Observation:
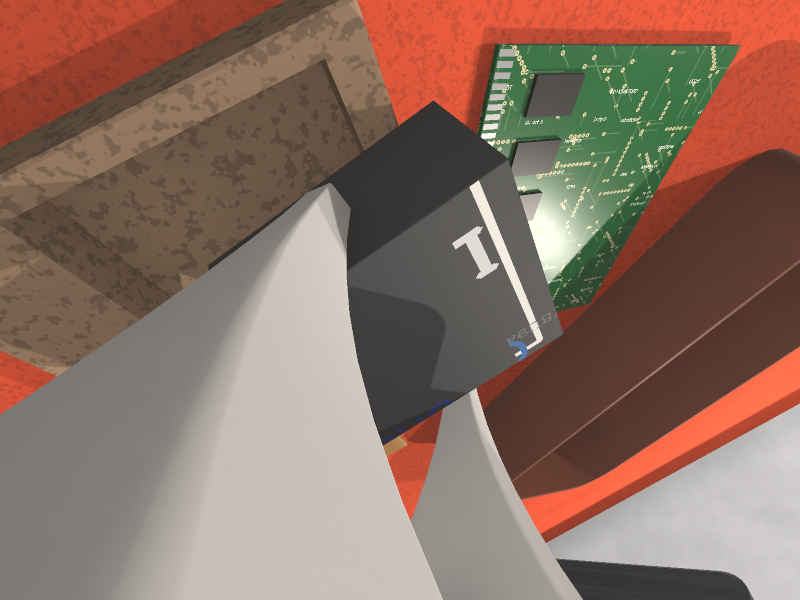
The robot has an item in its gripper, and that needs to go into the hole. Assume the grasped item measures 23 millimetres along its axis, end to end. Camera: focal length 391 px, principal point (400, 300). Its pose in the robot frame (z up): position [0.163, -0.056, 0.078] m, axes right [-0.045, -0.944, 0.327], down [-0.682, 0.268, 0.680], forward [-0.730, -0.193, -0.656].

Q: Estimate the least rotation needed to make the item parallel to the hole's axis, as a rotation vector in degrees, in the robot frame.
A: [-1, -2, 0]
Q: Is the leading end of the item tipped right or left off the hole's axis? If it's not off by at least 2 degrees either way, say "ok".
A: ok
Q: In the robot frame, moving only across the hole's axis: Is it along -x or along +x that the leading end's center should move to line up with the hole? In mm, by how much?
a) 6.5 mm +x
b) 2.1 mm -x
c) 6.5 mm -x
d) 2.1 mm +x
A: a
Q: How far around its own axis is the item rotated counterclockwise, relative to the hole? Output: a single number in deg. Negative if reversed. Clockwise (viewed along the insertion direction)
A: 9
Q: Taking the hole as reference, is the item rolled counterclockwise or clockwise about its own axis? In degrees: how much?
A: counterclockwise, 9 degrees
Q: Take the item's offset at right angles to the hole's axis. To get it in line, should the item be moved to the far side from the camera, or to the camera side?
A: To the camera side, 7.8 mm.
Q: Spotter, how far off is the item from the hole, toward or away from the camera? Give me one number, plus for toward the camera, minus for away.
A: -7.8 mm
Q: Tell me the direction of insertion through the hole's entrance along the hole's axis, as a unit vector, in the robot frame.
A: [0.00, 0.00, -1.00]
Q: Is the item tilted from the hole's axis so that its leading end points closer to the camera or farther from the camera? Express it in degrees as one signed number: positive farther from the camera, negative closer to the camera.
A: 2
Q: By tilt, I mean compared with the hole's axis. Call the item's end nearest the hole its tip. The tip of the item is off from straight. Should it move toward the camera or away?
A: toward
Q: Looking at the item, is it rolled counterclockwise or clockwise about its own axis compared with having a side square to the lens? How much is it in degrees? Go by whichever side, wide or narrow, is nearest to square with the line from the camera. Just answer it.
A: counterclockwise, 9 degrees
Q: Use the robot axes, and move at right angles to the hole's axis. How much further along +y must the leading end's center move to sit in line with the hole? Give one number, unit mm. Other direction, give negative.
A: 22.6
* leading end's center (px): (383, 266)
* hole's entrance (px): (264, 262)
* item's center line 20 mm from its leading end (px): (418, 334)
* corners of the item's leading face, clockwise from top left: (208, 264), (433, 100), (506, 268), (352, 368)
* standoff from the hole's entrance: 2.7 mm
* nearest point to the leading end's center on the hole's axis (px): (266, 271)
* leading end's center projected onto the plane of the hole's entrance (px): (379, 258)
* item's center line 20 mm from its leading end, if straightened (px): (416, 336)
